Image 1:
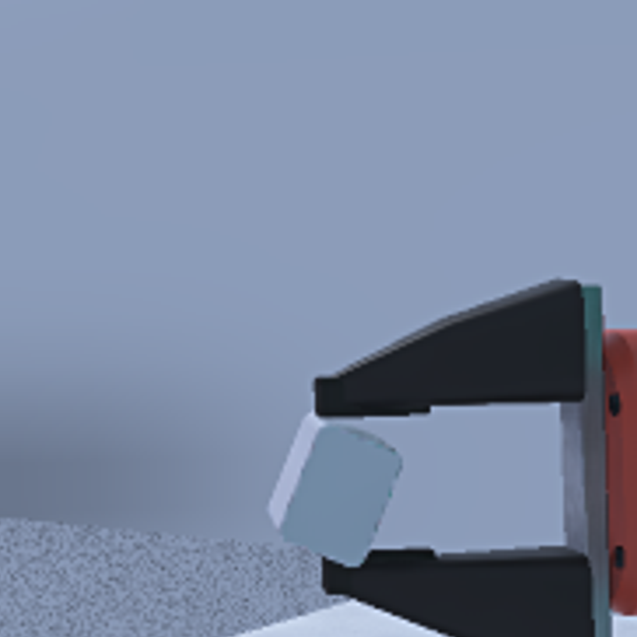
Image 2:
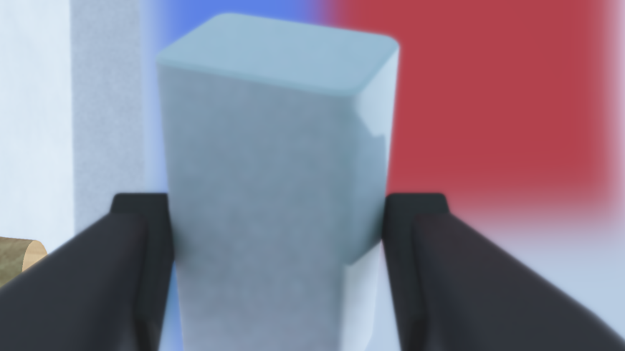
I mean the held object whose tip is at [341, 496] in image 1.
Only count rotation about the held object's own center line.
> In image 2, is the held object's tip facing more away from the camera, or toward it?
Toward
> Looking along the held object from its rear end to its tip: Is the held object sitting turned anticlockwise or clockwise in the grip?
Anticlockwise
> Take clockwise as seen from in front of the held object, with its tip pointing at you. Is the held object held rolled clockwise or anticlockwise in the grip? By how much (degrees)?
23.9° clockwise
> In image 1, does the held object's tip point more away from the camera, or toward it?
Toward
